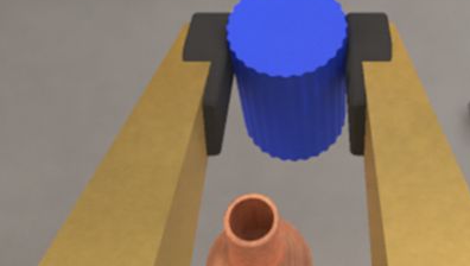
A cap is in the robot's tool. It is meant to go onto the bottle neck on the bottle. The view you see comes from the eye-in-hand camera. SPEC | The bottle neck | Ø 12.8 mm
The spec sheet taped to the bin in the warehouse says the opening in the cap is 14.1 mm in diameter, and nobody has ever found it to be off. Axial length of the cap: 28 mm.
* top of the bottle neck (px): (251, 219)
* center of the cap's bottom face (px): (295, 114)
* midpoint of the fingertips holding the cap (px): (290, 36)
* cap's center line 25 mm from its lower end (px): (287, 37)
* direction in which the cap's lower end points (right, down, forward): [0.02, 0.64, 0.77]
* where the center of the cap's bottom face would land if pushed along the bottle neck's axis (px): (298, 208)
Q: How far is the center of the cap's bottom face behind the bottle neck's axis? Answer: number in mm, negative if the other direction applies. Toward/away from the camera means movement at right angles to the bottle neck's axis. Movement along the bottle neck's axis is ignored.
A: 1
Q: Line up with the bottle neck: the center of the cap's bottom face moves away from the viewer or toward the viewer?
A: toward
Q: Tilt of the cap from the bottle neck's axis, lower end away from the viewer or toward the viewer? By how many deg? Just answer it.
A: away, 2°
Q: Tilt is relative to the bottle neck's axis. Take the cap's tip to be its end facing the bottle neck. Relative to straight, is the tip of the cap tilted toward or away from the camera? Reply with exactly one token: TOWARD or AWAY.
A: AWAY
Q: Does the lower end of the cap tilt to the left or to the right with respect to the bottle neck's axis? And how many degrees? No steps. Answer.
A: right, 2°
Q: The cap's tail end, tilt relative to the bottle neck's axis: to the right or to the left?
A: left
